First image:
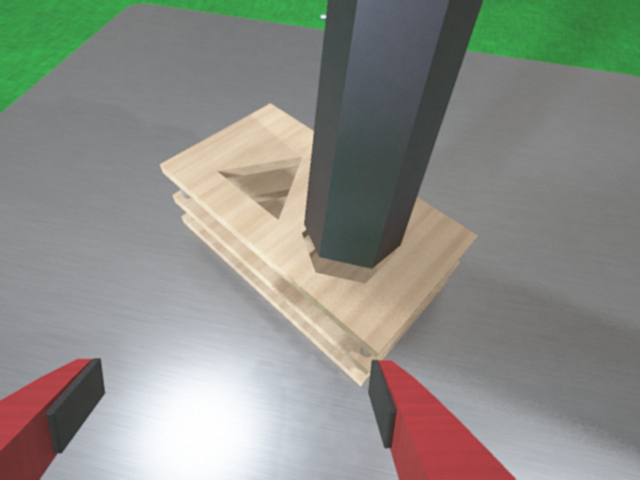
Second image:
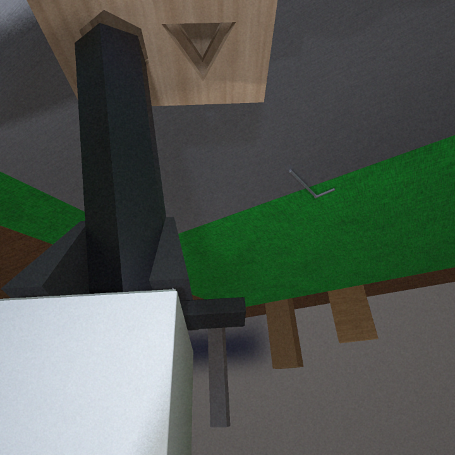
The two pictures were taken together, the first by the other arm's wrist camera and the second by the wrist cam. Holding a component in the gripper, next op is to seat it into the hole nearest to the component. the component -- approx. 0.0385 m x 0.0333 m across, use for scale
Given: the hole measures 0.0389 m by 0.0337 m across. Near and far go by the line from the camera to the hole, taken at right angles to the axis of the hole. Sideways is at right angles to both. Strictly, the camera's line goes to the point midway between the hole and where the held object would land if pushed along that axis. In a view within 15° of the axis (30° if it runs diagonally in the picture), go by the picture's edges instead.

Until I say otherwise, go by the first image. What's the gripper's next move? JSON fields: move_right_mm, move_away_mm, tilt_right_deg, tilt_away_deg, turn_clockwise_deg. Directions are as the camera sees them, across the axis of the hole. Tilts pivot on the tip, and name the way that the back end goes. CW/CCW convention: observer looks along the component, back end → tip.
{"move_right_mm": -0.8, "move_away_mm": 1.0, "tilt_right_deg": -1, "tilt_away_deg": -15, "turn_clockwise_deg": 0}
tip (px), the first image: (351, 237)
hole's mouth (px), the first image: (348, 242)
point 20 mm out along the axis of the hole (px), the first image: (354, 210)
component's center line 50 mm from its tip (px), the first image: (378, 109)
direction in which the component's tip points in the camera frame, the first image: [-0.11, 0.76, 0.64]
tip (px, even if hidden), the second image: (112, 52)
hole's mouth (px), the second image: (116, 47)
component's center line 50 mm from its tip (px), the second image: (119, 129)
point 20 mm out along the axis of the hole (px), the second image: (111, 69)
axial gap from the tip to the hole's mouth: 6 mm
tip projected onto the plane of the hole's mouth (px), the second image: (113, 46)
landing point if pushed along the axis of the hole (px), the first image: (349, 245)
